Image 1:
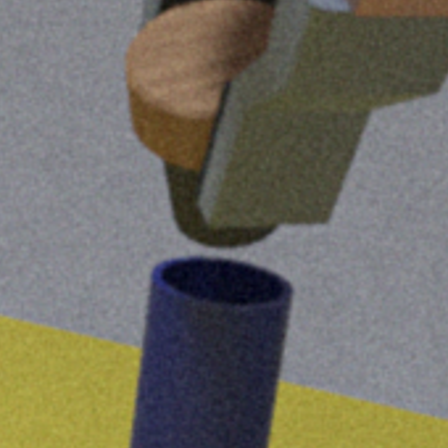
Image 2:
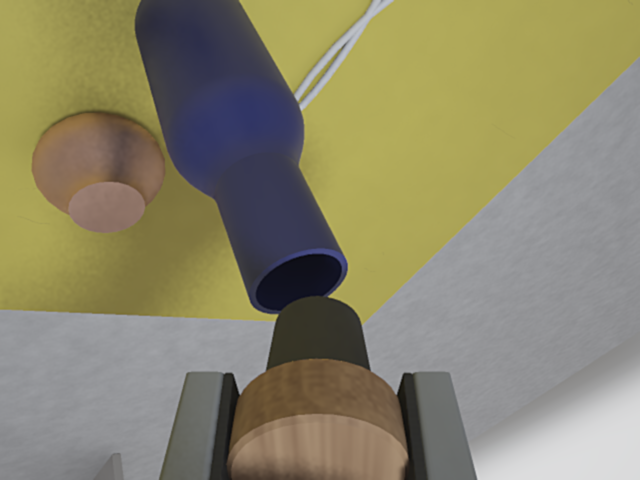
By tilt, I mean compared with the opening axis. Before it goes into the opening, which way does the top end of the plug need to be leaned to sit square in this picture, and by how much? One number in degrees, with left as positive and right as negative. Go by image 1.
-9°
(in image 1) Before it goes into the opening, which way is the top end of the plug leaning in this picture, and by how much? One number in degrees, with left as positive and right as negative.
9°
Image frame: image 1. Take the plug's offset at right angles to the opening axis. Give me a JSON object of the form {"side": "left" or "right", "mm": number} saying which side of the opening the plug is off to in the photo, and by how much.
{"side": "left", "mm": 0.8}
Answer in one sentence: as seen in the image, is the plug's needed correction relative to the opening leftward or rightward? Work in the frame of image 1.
Its needed correction is rightward.
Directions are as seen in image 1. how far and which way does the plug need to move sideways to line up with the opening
0.8 mm right
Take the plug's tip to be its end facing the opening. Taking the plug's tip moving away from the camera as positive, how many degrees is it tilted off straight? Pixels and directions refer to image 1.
26°
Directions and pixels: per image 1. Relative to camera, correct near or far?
Far
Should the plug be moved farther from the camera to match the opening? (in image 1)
Yes
